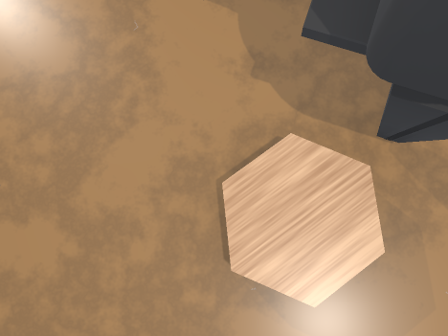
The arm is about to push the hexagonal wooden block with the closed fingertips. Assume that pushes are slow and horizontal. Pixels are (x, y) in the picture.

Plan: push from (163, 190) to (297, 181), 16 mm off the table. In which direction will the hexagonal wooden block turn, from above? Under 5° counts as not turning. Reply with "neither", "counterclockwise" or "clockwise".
clockwise
